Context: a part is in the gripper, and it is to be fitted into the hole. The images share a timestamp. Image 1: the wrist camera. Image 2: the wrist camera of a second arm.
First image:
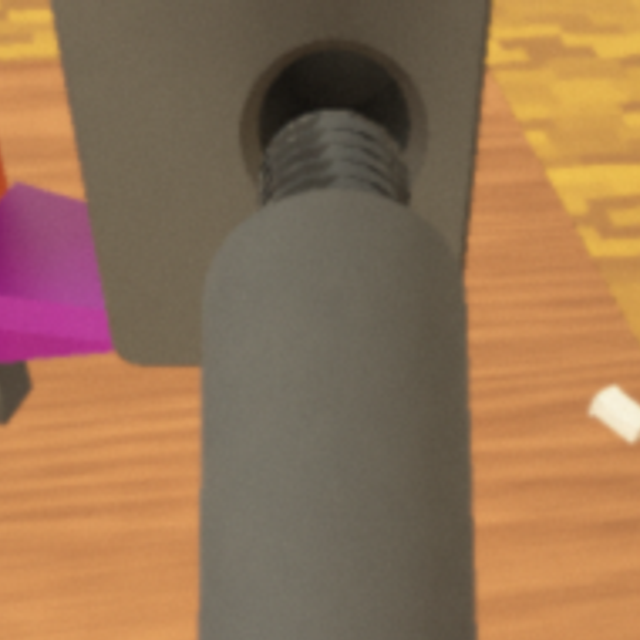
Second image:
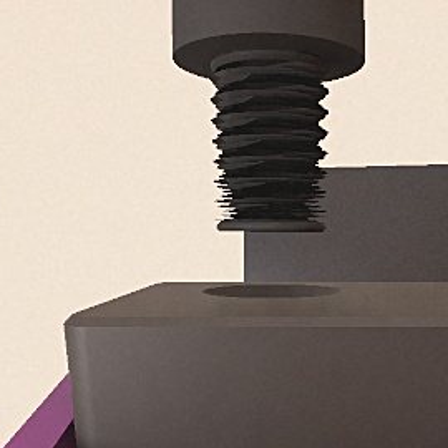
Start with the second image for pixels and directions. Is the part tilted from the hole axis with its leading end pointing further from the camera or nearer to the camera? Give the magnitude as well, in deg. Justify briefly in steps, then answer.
If it were straight, the part would be seen about 90° from end-on
It's seen about 90° from end-on
Its back end leans 90 - 90 = 0°
Answer: 0°
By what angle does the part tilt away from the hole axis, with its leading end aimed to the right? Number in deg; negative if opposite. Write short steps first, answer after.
Leading end at (271, 231)
20 mm back along its center line: (269, 74)
If it were straight, that would be at (269, 74)
The difference has a component of 0.6 px to the right
At about 7.57 px/mm, that's 0.6 / 7.57 = 0.1 mm
Its back end leans asin(0.1 / 20) = 0° that way
Answer: 0
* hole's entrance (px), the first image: (333, 139)
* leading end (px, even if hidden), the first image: (333, 183)
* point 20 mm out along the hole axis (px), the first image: (333, 253)
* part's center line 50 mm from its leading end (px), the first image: (336, 538)
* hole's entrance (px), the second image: (273, 290)
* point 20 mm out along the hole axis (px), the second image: (270, 141)
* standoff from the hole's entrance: 8.2 mm
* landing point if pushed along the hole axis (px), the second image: (272, 290)
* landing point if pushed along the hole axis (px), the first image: (333, 138)
